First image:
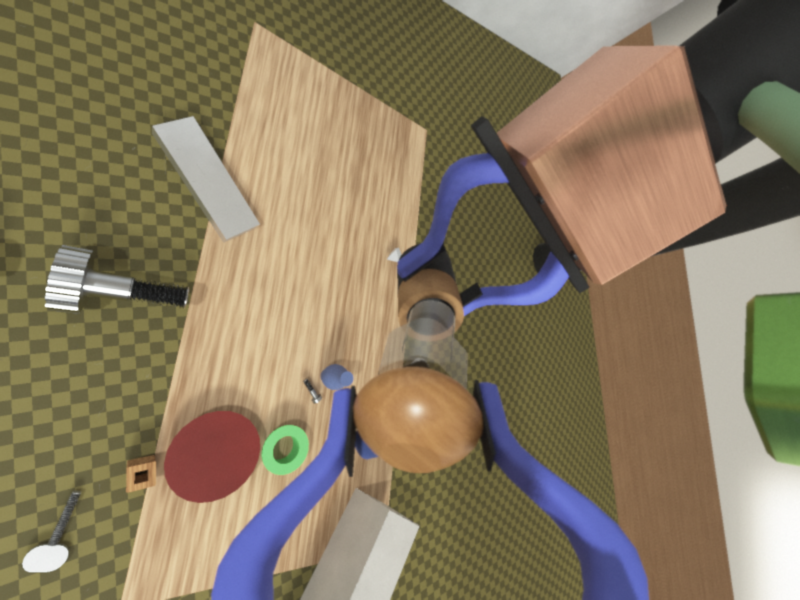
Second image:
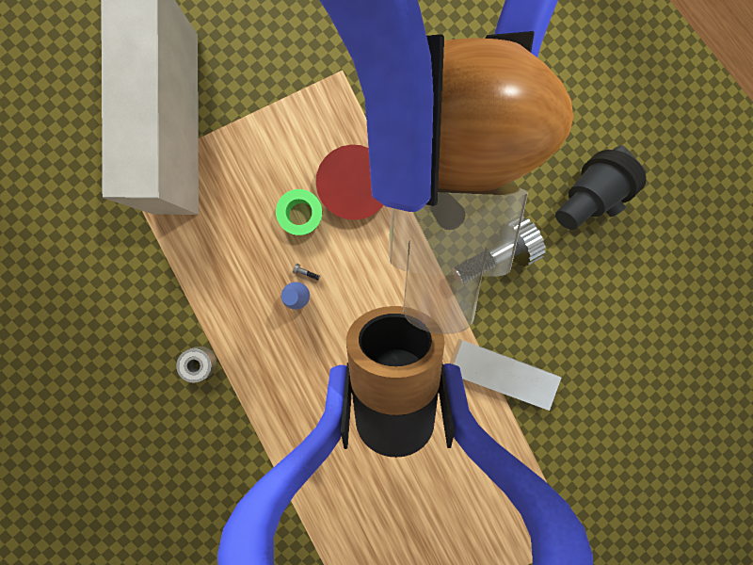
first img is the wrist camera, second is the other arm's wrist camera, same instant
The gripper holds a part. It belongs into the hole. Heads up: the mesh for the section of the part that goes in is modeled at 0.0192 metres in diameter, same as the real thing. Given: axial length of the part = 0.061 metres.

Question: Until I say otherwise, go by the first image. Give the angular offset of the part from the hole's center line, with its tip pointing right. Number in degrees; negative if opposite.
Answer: +12

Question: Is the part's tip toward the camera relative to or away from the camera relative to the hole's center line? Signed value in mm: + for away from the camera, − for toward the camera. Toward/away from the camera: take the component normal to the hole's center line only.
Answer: -14

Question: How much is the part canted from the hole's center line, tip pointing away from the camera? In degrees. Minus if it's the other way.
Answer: -2

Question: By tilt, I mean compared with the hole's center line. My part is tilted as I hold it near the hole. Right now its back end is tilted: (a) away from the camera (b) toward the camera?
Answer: a
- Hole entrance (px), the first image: (431, 317)
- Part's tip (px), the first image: (432, 316)
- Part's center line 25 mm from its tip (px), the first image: (425, 363)
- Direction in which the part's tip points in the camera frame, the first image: [0.17, -0.65, 0.74]
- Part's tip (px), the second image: (437, 315)
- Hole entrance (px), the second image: (394, 337)
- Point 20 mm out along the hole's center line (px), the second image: (395, 288)
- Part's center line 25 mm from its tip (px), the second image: (449, 226)
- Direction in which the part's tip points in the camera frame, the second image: [-0.04, 0.91, 0.42]
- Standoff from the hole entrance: 16 mm
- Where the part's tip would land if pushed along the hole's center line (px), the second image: (433, 354)
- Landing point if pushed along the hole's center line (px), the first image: (429, 294)

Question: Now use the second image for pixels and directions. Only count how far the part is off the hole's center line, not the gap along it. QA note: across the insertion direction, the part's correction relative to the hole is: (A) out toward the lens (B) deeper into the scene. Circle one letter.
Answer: B
